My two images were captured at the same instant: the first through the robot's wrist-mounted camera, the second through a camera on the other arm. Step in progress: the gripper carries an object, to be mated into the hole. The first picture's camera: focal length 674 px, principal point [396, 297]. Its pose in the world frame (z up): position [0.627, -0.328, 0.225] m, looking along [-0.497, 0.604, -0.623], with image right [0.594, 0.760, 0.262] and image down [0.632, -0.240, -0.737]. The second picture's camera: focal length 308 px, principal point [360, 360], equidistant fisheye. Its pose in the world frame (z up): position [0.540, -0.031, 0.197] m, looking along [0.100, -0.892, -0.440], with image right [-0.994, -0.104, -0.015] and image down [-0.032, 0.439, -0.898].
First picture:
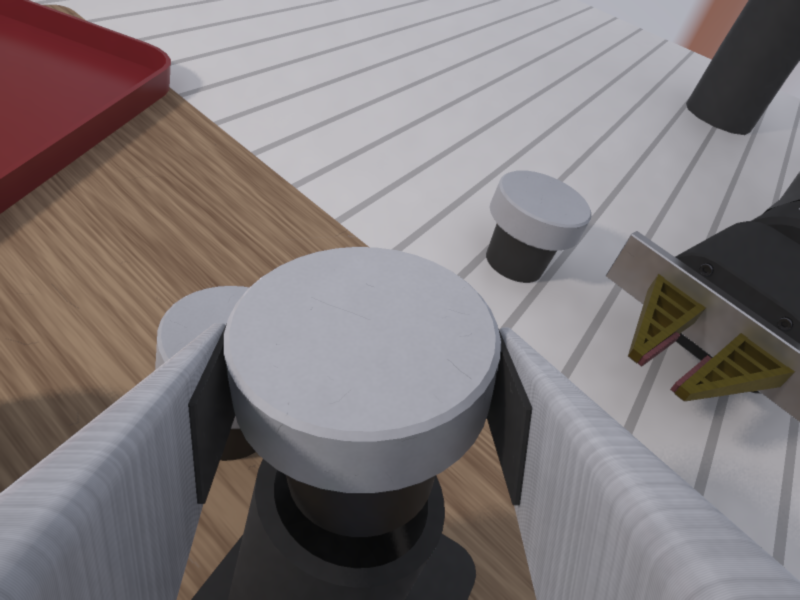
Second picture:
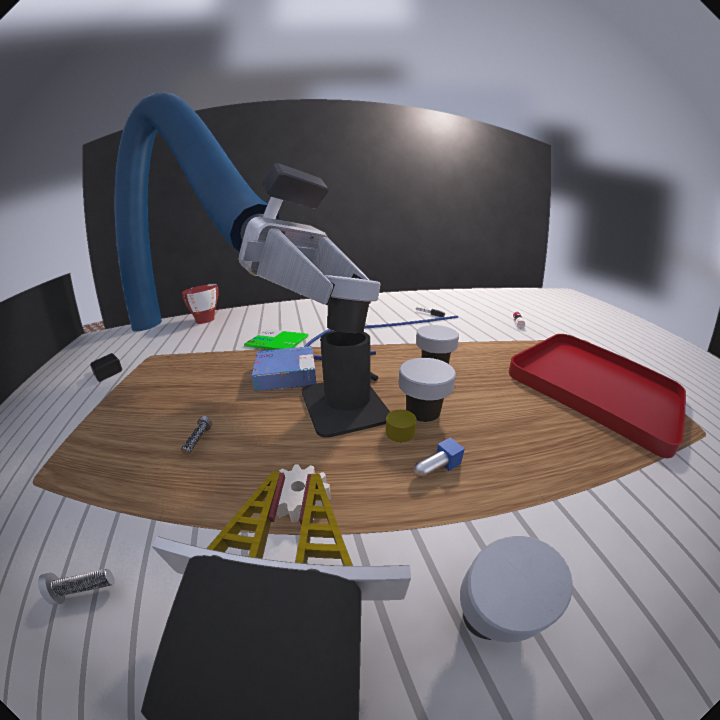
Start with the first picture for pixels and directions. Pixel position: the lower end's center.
[361, 469]

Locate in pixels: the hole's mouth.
[352, 492]

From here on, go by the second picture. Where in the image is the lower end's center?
[345, 328]

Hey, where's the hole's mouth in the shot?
[345, 337]

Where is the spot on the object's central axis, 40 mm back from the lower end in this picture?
[351, 278]

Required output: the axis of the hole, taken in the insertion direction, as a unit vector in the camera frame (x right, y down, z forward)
[0.02, 0.90, 0.44]

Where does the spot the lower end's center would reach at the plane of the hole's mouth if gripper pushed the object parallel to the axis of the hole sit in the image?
[345, 338]

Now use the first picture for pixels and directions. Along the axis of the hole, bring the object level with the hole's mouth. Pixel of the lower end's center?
[352, 491]

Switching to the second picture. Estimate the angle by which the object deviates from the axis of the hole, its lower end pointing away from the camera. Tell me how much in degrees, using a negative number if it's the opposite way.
-9

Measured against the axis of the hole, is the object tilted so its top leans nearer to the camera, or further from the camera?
further
